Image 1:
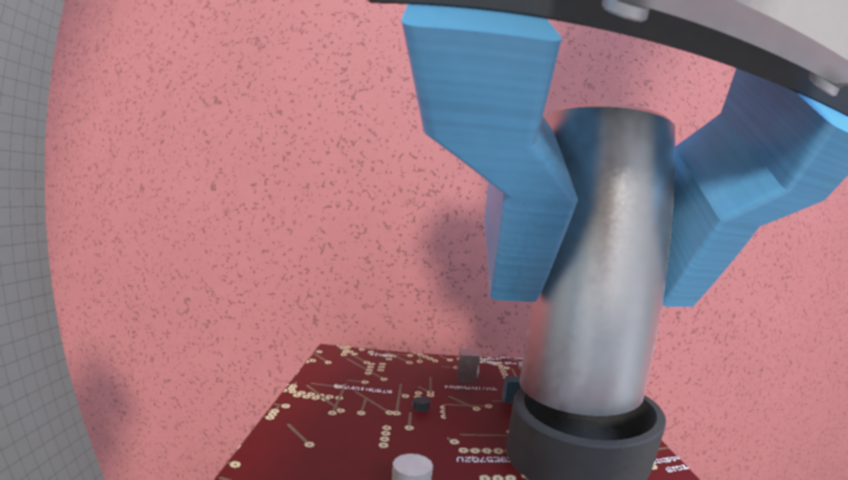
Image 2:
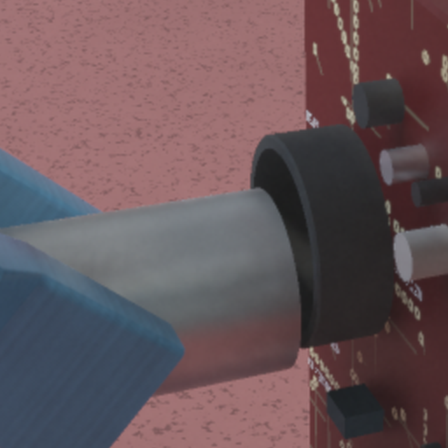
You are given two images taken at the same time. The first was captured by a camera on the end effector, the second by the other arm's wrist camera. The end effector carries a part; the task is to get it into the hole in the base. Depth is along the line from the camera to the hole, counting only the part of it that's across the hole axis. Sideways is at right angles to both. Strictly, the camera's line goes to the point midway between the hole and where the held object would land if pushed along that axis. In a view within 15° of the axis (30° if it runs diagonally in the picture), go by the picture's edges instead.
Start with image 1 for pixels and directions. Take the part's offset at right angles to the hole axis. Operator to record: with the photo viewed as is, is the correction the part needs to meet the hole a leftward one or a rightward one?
Rightward
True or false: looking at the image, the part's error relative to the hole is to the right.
False
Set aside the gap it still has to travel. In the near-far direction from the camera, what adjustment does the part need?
Move it nearer the camera.
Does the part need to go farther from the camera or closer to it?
Closer to the camera, by 5 mm.
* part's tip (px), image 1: [582, 386]
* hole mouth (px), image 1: [591, 405]
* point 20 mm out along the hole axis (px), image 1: [608, 312]
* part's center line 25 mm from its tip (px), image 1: [600, 272]
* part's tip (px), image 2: [271, 278]
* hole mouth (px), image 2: [282, 242]
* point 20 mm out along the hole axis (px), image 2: [148, 265]
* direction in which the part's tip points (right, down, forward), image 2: [0.88, -0.14, 0.45]
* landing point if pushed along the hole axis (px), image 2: [283, 276]
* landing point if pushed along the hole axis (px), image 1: [580, 394]
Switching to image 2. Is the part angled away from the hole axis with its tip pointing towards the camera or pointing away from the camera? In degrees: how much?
0°
